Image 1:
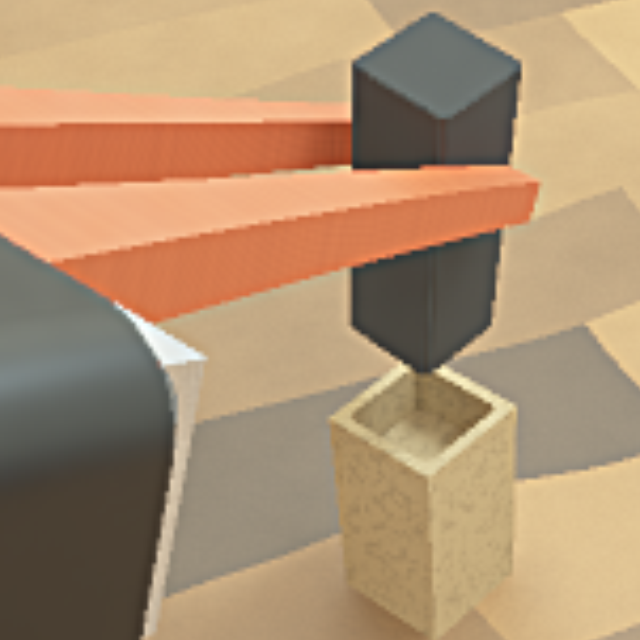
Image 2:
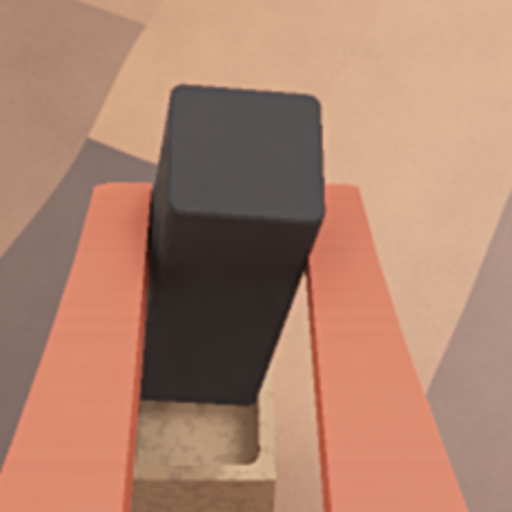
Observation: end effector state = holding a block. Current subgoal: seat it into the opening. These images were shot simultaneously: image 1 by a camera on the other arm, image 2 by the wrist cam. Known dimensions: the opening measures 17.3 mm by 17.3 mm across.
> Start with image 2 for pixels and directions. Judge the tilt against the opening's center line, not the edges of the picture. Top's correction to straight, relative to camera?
2° away from the camera.
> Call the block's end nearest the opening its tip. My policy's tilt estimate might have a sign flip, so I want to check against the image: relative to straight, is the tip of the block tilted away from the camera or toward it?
The tip is tilted away from the camera.
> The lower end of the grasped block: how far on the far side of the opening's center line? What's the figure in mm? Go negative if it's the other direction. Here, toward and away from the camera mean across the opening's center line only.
0
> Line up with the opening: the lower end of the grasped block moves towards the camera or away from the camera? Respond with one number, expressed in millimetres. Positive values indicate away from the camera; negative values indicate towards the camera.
0
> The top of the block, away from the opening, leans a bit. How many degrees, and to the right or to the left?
8° to the right
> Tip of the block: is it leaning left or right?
Left.
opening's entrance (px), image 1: (422, 412)
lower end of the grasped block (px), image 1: (421, 325)
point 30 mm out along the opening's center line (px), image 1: (415, 257)
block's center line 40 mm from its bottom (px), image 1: (435, 104)
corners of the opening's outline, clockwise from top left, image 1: (346, 417), (418, 362), (498, 407), (427, 464)
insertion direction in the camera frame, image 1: [0.03, 0.65, 0.76]
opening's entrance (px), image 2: (197, 407)
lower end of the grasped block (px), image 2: (195, 346)
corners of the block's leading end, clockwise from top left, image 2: (135, 286), (256, 294), (257, 408), (130, 400)
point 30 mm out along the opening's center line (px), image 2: (193, 301)
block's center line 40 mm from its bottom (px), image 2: (238, 183)
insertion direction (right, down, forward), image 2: [0.00, 0.58, 0.82]
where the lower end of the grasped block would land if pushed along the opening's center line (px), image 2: (197, 404)
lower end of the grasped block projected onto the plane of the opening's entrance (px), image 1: (424, 410)
